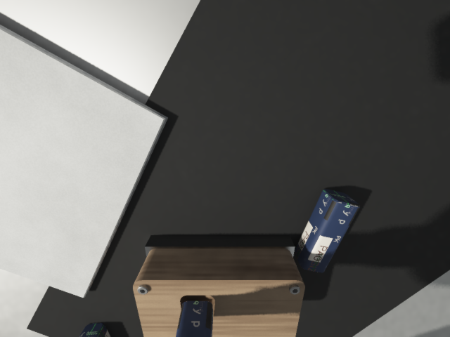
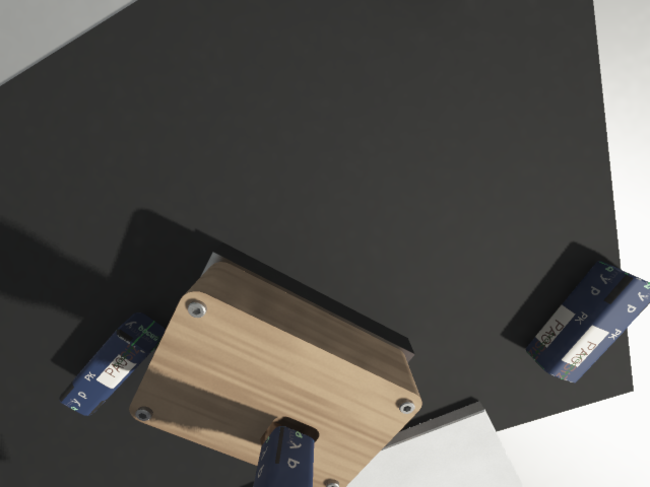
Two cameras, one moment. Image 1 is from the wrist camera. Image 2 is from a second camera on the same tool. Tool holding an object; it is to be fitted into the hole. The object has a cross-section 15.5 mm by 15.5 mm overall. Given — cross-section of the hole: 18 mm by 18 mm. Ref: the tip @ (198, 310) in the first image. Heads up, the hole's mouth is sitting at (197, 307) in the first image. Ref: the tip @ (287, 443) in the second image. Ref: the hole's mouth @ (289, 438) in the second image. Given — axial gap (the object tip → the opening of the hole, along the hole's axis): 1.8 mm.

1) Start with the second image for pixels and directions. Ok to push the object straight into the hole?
Yes. It's lined up and straight, so slide it straight in.
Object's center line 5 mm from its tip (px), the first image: (196, 320)
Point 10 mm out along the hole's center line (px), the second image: (286, 468)
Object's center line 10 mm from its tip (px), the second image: (283, 474)
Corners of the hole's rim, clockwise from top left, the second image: (279, 412), (323, 431), (299, 461), (256, 444)
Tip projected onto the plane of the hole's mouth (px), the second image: (288, 438)
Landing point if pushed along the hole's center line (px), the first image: (198, 306)

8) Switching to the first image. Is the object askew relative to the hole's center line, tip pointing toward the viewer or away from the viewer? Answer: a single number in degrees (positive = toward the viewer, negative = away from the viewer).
0
